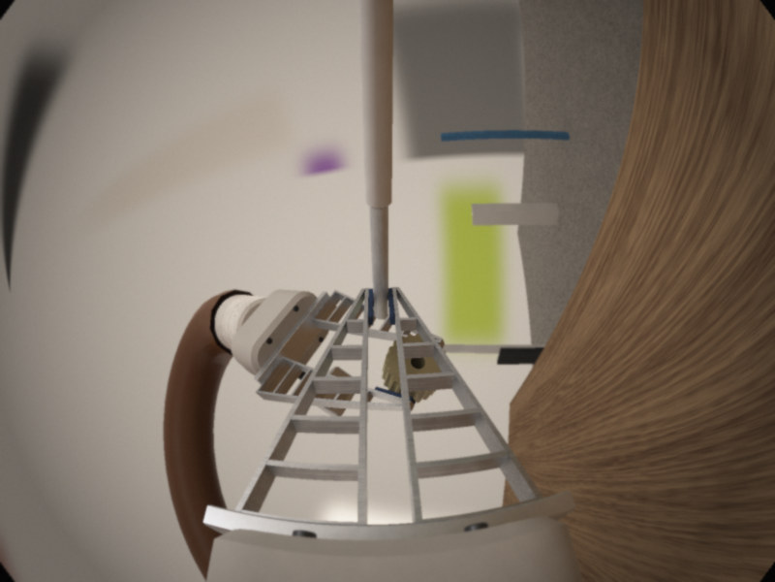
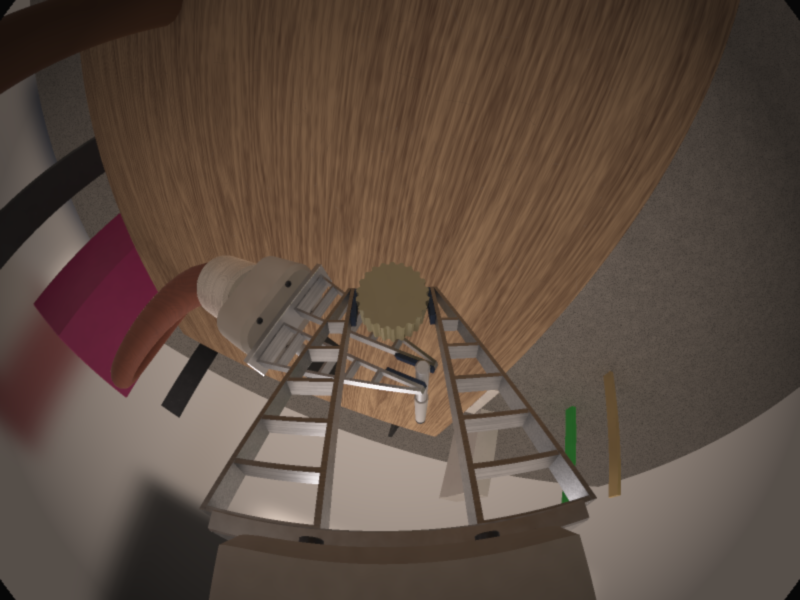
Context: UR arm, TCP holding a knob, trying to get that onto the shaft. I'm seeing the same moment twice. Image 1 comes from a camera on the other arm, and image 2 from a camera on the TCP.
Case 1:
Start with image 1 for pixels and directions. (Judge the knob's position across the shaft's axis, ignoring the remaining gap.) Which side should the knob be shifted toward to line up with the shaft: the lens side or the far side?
the far side
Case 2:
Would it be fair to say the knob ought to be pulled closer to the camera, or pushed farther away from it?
pushed
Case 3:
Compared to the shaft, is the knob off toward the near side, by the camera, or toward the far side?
Toward the near side, 24 mm.
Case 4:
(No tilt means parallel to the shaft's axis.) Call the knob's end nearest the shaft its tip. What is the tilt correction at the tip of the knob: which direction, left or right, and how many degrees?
Left, 7°
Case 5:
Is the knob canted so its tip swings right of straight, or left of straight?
Right
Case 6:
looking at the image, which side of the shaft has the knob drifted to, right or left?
right
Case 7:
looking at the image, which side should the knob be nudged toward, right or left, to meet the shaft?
left
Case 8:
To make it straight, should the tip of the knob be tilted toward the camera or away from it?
The tip should be tilted 7° away from the camera.
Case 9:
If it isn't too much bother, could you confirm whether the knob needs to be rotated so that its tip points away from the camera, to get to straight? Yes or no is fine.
Yes
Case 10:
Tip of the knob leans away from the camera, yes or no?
No
